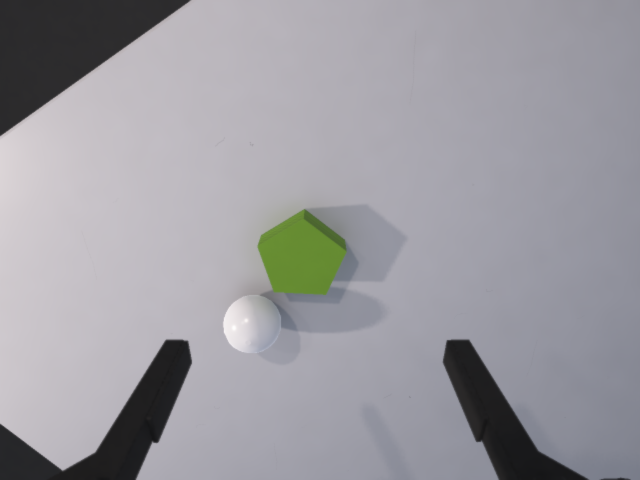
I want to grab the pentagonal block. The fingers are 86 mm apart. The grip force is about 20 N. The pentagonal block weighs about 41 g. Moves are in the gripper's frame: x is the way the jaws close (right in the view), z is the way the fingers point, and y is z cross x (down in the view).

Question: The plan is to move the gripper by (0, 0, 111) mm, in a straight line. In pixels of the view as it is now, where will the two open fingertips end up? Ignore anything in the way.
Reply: (246, 224) and (388, 224)

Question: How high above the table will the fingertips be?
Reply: 36 mm

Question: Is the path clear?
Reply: Yes
